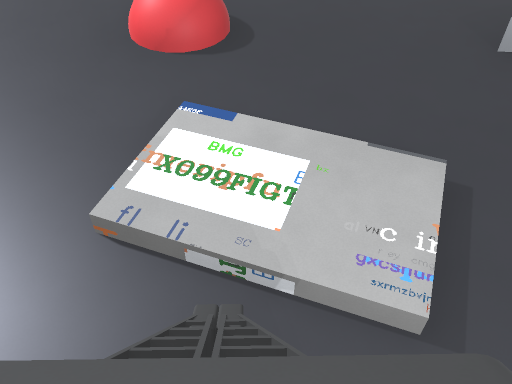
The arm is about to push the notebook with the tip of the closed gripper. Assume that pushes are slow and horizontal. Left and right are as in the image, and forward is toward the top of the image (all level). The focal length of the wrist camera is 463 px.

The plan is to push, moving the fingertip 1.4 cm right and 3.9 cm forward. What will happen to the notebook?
It slides along with almost no turn.

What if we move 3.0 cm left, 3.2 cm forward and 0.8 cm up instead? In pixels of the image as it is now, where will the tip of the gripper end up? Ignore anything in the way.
(148, 239)

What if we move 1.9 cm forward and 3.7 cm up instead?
(217, 213)
